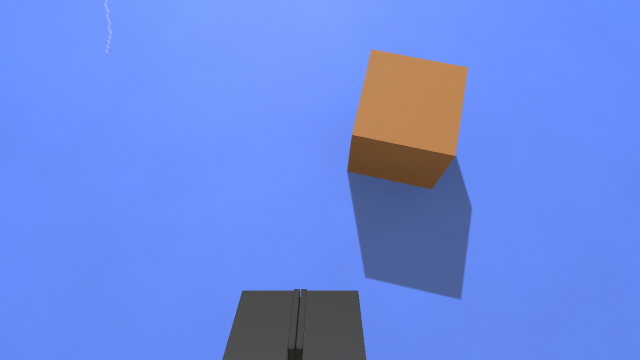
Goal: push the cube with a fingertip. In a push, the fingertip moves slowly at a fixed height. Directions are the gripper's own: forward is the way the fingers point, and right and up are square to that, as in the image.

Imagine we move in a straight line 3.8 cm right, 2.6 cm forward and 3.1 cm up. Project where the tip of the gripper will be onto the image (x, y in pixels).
(453, 144)

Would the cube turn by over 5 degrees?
Yes
